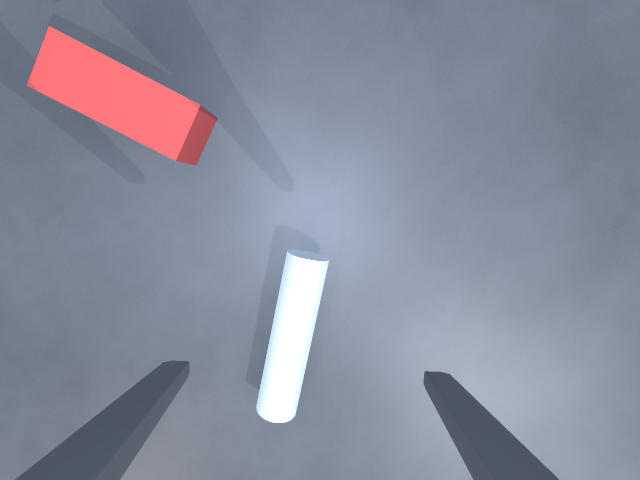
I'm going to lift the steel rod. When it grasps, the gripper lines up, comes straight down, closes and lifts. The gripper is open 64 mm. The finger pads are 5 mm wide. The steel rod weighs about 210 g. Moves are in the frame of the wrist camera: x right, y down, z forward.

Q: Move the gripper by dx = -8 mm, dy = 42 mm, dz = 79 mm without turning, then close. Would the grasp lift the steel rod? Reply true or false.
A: true

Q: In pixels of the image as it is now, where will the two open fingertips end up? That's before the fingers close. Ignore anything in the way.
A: [234, 391] and [359, 396]
